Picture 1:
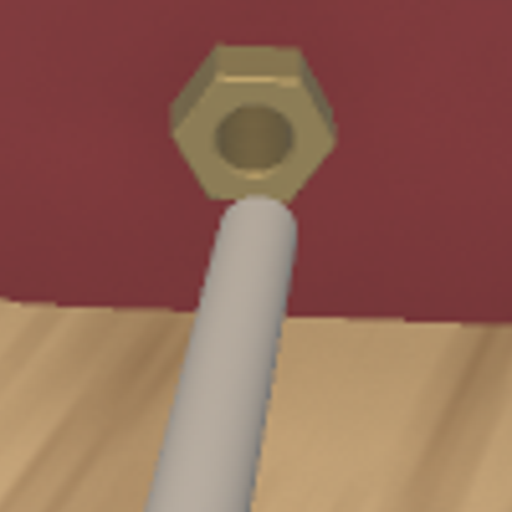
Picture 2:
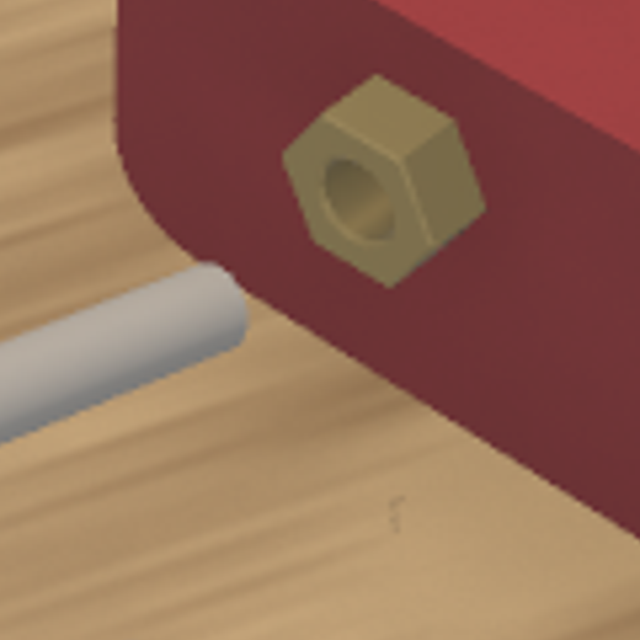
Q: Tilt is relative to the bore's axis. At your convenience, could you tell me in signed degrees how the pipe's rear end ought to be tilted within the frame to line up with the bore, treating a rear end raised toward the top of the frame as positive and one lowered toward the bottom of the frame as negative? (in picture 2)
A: -12°
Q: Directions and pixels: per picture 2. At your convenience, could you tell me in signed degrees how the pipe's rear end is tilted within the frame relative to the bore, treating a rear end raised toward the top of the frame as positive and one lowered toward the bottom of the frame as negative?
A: +12°
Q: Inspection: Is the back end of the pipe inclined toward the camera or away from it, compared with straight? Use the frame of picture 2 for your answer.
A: The back end is inclined 6° toward the camera.
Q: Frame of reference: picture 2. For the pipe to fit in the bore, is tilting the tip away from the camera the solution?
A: No
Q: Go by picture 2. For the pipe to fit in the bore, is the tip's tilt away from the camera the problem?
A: Yes
